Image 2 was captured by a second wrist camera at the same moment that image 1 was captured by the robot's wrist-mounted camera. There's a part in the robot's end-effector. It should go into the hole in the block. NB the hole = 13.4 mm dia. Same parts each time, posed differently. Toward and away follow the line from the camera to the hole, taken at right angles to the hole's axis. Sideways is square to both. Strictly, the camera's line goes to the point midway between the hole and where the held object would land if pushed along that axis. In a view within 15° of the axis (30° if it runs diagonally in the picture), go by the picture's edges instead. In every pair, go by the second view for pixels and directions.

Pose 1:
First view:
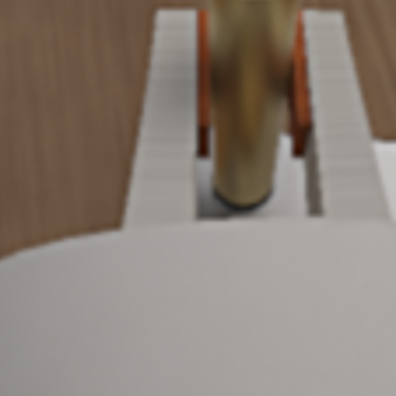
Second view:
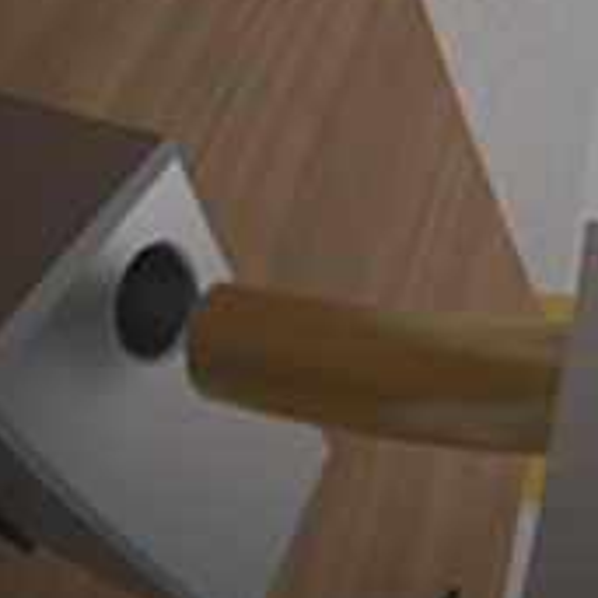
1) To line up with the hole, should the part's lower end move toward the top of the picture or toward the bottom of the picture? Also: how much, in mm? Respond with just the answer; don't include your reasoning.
Up, 2 mm
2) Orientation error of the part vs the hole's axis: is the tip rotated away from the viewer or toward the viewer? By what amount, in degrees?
Toward, 0.4 deg
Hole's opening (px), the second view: (159, 304)
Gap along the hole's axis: 9 mm

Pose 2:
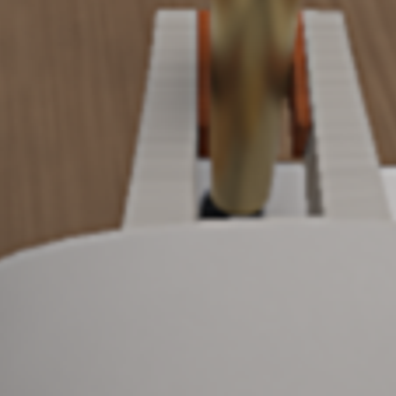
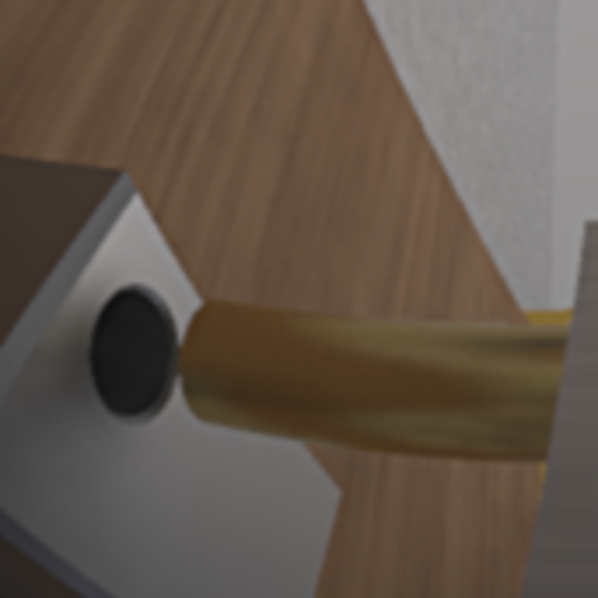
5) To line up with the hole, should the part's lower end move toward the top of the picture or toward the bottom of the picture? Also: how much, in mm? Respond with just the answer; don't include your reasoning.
Down, 1 mm
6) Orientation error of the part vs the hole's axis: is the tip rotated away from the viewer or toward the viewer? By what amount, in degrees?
Toward, 2.8 deg
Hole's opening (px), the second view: (137, 354)
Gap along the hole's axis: 7 mm
